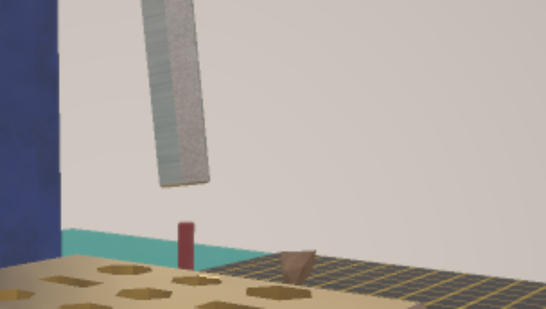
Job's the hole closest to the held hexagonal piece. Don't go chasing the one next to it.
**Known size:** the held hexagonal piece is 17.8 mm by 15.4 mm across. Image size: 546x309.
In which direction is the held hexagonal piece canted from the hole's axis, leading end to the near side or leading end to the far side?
Near side
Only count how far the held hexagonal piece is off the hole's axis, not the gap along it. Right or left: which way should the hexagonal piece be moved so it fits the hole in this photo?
right
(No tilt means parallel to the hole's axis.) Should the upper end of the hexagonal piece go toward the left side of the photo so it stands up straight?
No
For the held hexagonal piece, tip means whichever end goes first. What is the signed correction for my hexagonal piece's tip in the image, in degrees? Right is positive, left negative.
-6.6°
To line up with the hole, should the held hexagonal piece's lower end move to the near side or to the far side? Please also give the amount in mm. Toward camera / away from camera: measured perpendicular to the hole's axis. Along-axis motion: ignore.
Unclear from this view: probably between 2.0 mm to the near side and 11.0 mm to the far side. I'd look again from closer, or from another side.
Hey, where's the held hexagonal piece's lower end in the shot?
(185, 185)
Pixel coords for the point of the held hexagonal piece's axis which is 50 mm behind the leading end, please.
(169, 25)
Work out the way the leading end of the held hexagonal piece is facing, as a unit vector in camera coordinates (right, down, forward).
[0.11, 0.99, 0.12]
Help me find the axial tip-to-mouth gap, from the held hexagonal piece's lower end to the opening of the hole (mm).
31.0 mm
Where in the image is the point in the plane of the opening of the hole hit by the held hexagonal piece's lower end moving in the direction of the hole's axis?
(183, 280)
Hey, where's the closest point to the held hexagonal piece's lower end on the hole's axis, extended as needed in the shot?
(198, 185)
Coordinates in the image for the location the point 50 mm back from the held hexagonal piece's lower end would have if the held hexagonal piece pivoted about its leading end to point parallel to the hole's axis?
(187, 22)
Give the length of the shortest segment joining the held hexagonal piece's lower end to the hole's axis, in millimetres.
4.3 mm
